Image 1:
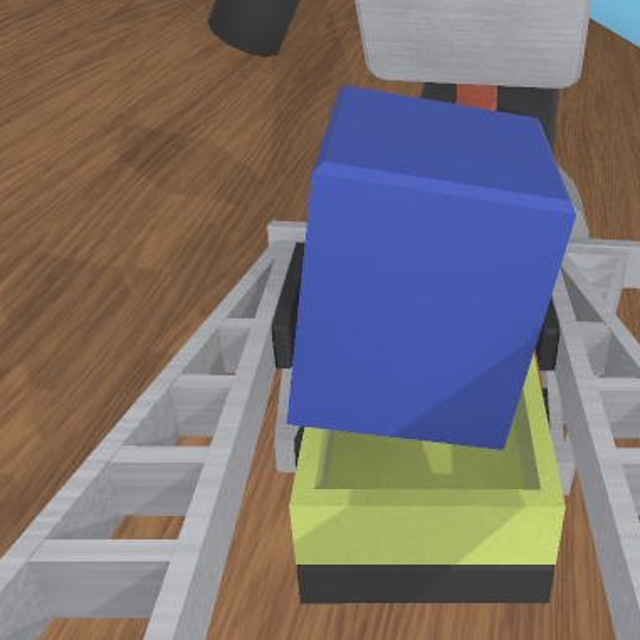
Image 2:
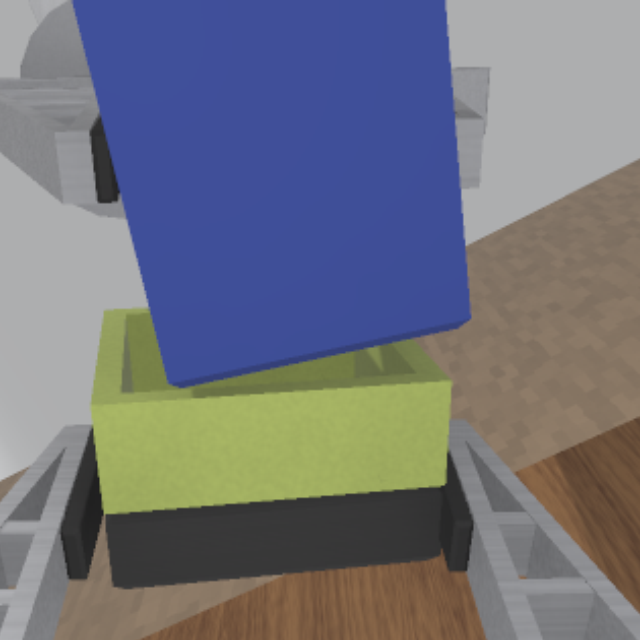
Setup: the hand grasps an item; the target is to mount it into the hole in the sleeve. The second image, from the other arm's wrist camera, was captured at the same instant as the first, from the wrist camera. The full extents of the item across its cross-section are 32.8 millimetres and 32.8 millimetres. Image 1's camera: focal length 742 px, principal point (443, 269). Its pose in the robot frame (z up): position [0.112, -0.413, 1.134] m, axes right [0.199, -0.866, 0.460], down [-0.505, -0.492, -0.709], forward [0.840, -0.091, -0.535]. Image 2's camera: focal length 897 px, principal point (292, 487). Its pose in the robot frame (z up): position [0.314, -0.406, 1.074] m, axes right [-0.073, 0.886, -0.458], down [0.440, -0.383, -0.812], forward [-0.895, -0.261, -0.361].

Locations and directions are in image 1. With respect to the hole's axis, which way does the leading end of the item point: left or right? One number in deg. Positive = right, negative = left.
-9
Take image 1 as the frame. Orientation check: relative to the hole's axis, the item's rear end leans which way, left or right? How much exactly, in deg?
right, 9 degrees
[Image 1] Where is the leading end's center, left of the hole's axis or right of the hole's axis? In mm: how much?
left, 4.9 mm
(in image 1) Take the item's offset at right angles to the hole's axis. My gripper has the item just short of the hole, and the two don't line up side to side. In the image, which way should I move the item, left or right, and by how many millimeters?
Right, 4.9 mm
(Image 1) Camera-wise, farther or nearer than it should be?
Farther
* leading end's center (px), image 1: (398, 373)
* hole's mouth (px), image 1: (427, 411)
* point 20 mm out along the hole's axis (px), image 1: (429, 313)
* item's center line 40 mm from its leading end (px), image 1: (441, 156)
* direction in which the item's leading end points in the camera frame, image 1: [-0.18, 0.84, 0.50]
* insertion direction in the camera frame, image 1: [-0.03, 0.85, 0.52]
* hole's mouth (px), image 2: (255, 340)
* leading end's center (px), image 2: (298, 319)
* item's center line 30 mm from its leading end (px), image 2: (252, 50)
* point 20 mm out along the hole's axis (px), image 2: (249, 177)
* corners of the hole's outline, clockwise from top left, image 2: (125, 314), (355, 301), (416, 373), (120, 393)
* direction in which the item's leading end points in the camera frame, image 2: [0.17, 0.87, 0.46]
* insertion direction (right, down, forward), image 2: [0.02, 0.90, 0.44]
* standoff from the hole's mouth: 3.8 mm
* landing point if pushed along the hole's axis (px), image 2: (299, 350)
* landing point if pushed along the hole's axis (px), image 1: (398, 391)
